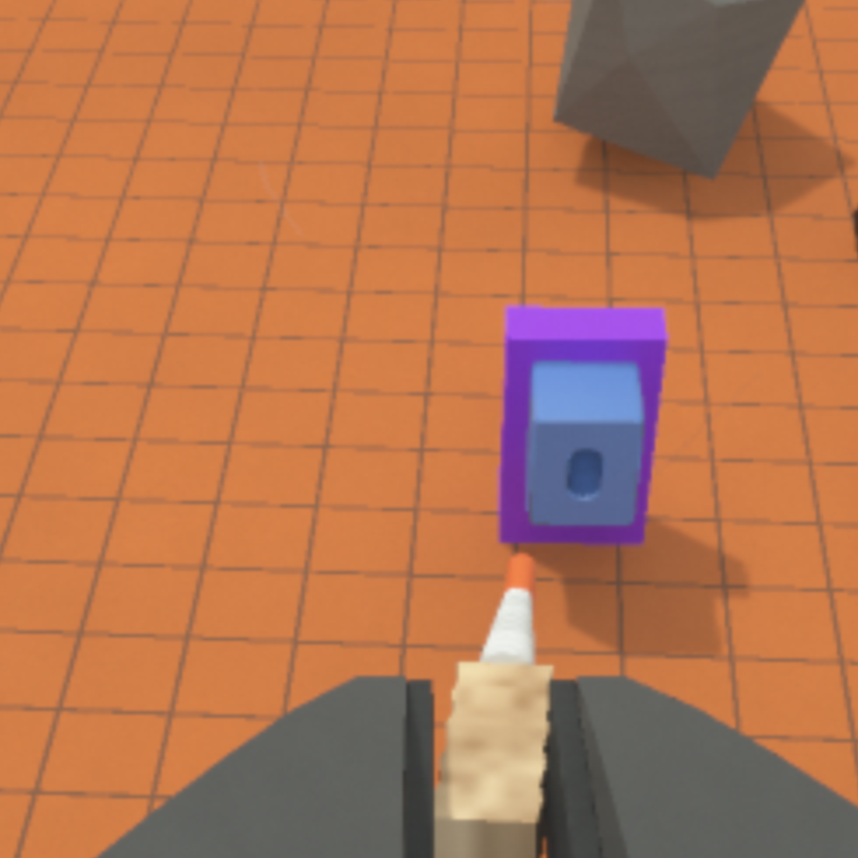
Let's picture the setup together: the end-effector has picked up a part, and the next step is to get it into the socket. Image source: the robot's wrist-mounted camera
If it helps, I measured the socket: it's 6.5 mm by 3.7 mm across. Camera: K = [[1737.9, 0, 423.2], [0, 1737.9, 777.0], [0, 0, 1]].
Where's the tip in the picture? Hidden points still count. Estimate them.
(522, 578)

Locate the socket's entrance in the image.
(585, 474)

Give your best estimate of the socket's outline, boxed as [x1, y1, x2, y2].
[567, 451, 602, 498]

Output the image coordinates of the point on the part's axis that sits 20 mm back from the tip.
(509, 670)

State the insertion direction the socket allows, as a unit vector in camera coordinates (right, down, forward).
[0.02, -0.73, 0.68]

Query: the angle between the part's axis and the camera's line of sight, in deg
26

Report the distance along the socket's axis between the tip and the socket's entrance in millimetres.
19.0 mm

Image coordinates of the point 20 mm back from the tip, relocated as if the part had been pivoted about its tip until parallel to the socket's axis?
(526, 714)

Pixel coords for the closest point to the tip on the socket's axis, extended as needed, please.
(593, 586)

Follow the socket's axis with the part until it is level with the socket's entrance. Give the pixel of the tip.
(518, 466)

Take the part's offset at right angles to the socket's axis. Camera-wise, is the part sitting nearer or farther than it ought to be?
nearer

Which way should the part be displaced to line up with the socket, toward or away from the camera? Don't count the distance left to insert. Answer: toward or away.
away

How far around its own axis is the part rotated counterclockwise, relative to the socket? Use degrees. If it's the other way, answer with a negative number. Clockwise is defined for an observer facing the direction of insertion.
1

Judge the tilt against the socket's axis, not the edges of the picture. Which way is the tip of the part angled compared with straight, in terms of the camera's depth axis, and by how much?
Away from the camera, 15°

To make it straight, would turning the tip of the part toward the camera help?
Yes

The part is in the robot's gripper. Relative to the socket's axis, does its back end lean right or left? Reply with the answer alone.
Left
